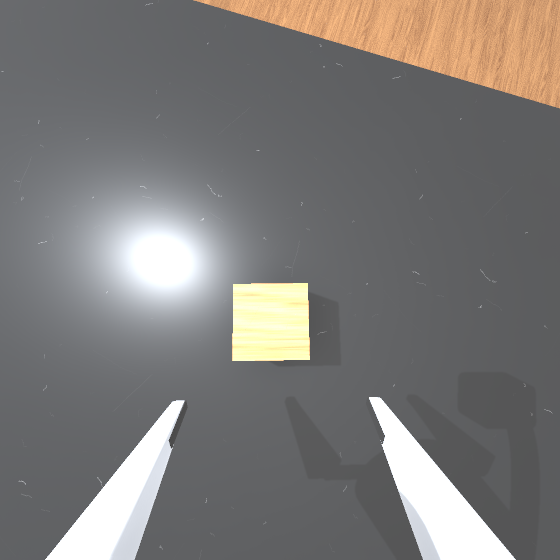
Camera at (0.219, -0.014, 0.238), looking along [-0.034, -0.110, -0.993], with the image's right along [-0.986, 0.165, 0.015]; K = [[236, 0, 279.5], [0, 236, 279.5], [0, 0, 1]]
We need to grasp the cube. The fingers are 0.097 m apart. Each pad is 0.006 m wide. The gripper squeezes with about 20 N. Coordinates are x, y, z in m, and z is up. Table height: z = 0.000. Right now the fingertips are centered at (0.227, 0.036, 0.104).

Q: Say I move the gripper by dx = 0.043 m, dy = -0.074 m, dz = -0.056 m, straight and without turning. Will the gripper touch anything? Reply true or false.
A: true

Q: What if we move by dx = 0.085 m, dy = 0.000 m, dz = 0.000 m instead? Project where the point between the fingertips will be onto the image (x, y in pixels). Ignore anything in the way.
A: (118, 430)

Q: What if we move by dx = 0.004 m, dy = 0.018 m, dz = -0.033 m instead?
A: (276, 411)

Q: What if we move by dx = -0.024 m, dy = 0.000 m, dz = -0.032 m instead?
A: (312, 376)

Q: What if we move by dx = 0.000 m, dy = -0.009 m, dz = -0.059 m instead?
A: (275, 360)
